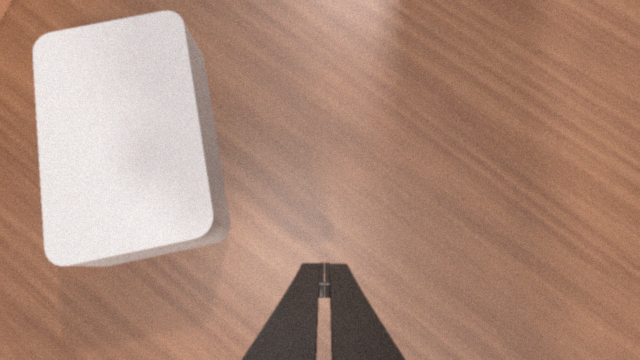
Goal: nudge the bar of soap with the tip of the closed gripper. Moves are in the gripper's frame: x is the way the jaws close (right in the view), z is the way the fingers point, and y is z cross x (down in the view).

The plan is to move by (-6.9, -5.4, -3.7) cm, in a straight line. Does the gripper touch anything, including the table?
No
